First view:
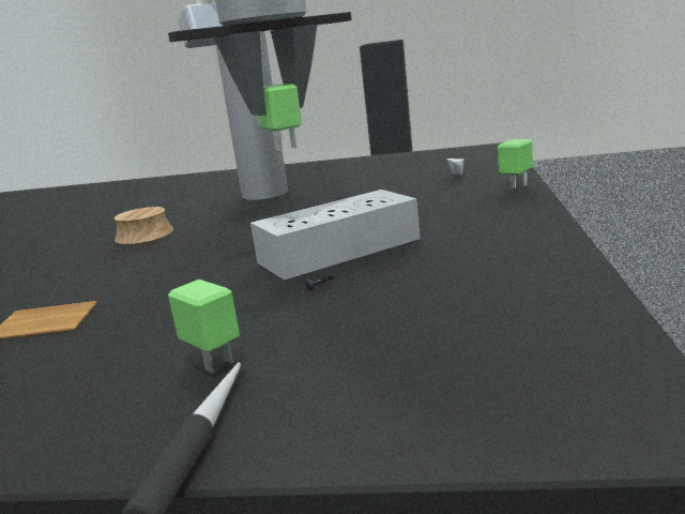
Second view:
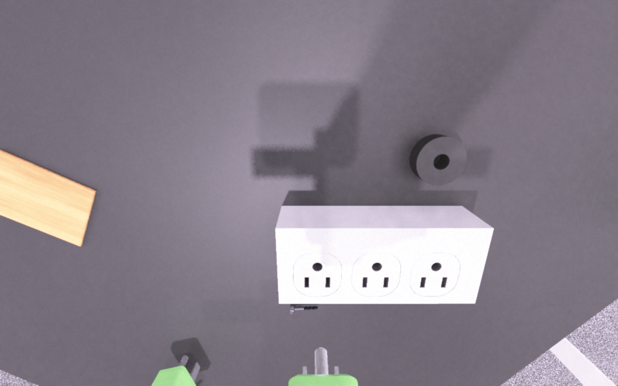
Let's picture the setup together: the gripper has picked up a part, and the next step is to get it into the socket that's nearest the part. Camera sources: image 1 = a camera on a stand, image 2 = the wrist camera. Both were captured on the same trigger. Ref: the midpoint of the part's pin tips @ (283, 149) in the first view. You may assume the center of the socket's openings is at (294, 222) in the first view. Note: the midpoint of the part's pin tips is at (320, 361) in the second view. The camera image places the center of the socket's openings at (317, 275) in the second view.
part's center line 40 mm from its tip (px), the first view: (275, 92)
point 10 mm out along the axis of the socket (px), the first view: (292, 210)
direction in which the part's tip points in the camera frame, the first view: [0.12, 0.94, 0.32]
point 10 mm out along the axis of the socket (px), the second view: (317, 286)
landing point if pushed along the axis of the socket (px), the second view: (317, 275)
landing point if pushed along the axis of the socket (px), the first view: (294, 222)

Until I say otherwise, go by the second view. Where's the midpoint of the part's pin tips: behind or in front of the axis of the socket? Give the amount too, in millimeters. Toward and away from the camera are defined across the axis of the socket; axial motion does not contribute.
0.0 mm

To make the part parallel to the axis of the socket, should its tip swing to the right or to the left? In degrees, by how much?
right, 0.1 degrees

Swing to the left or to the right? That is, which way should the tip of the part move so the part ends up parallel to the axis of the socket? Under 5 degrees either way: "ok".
ok

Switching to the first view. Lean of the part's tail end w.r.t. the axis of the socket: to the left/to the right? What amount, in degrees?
right, 0.1 degrees
